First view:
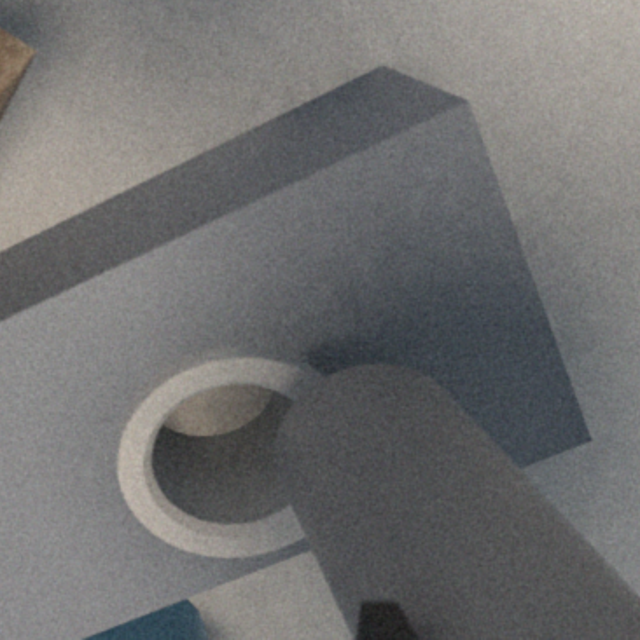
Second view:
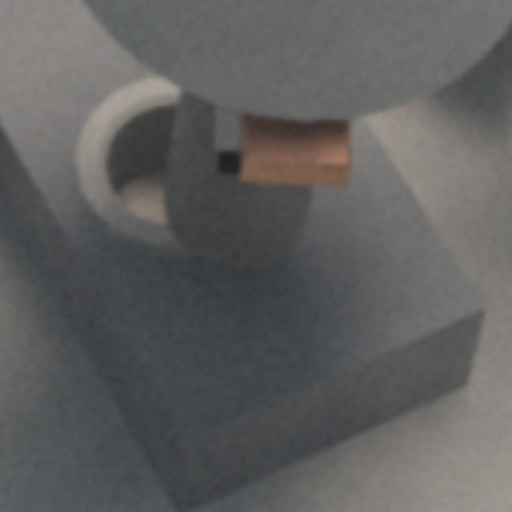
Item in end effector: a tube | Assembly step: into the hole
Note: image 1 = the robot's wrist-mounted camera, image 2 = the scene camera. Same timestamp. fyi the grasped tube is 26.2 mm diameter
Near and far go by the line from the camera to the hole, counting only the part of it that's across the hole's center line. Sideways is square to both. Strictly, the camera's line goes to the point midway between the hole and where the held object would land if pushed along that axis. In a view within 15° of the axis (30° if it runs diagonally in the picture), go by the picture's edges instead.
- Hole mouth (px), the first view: x=237, y=462
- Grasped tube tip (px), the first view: x=367, y=447
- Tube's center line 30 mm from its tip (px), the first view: x=482, y=616
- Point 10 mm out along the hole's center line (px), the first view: x=252, y=506
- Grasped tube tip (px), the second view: x=235, y=203
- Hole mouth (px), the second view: x=177, y=160
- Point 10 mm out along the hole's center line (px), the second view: x=179, y=130
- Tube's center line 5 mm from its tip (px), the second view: x=238, y=189
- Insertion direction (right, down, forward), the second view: [-0.06, 0.50, 0.87]
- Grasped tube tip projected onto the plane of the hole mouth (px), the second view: x=232, y=232
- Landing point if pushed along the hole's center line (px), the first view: x=343, y=407
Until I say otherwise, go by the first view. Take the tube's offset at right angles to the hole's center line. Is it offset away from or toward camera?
Toward
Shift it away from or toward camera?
Away
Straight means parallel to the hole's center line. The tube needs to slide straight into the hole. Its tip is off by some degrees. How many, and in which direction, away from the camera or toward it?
1.7 degrees, away from the camera.
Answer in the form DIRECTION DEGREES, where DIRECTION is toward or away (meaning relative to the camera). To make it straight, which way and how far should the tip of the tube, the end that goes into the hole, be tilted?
toward 1.7
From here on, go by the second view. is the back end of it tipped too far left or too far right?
right
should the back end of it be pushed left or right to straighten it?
left
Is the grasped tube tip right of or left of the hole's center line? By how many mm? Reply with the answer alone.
Right, 11.3 mm
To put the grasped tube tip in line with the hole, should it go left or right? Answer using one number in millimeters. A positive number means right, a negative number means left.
-11.3
